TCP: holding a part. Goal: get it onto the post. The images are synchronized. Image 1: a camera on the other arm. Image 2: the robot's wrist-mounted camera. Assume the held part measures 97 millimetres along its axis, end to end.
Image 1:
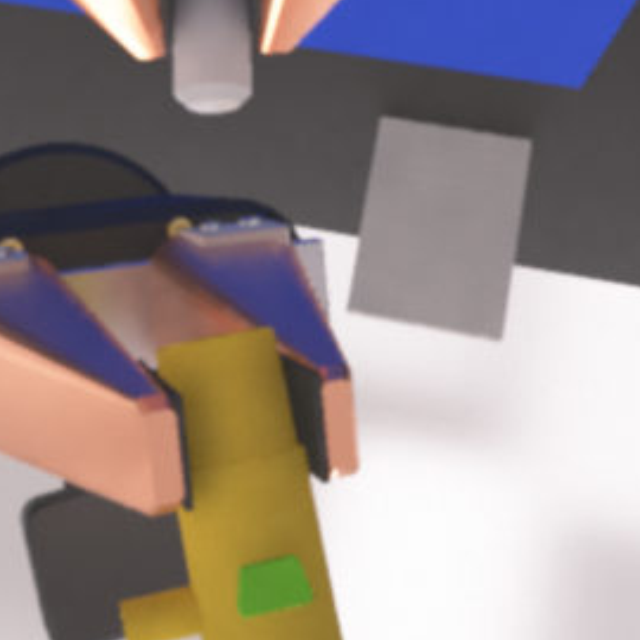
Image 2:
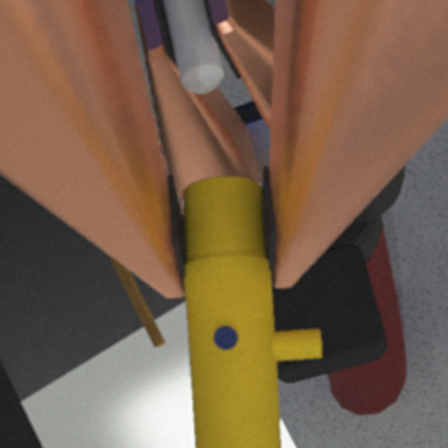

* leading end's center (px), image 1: (213, 338)
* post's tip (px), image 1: (213, 106)
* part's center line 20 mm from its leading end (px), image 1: (248, 514)
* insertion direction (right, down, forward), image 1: [-0.03, -0.99, 0.16]
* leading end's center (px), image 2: (222, 189)
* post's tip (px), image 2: (204, 85)
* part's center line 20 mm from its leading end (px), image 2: (229, 301)
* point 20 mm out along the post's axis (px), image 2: (226, 181)
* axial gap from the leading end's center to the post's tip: 25.2 mm
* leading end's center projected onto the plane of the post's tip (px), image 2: (192, 57)
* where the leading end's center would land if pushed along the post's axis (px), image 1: (207, 126)

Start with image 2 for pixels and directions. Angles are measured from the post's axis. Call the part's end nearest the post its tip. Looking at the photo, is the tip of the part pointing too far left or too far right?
It's pointing too far right.

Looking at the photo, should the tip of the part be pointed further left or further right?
It should be pointed further left.

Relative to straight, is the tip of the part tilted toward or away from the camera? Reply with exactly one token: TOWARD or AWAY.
TOWARD

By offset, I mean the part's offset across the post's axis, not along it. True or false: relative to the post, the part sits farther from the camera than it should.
False

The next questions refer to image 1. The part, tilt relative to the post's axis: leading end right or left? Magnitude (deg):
9° left

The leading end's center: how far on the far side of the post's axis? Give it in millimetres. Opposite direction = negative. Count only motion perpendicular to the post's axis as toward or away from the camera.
9.4

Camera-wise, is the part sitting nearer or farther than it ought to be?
farther
